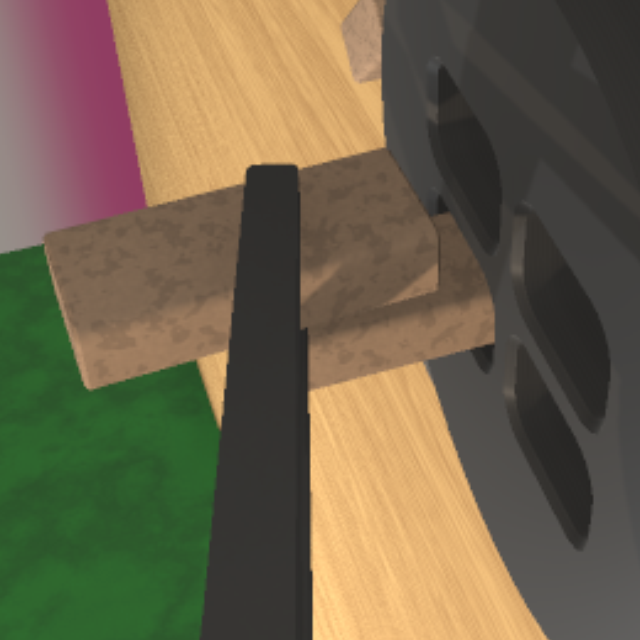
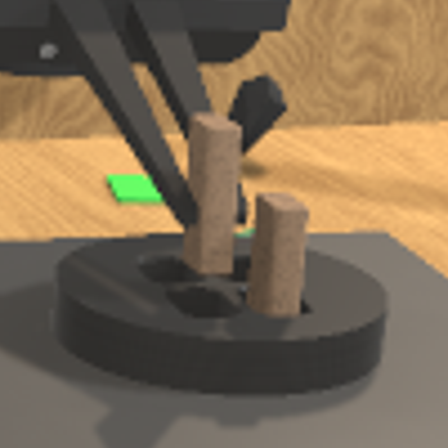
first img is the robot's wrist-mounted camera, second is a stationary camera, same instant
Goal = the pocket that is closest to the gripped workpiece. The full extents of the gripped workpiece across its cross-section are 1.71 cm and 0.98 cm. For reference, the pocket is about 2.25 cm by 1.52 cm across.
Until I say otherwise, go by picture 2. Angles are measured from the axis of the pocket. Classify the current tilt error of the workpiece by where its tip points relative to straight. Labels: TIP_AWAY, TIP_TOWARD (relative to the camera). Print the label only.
TIP_TOWARD
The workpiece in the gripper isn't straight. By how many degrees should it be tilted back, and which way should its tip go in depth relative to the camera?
3°, tip away from the camera
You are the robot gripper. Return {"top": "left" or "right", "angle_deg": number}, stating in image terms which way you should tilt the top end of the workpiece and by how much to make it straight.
{"top": "right", "angle_deg": 2}
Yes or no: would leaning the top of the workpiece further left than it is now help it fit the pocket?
no
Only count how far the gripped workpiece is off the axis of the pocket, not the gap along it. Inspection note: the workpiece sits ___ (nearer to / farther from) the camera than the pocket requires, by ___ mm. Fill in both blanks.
Farther from, 6 mm
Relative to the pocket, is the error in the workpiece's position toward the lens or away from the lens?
Away from the lens
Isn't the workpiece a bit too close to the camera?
No
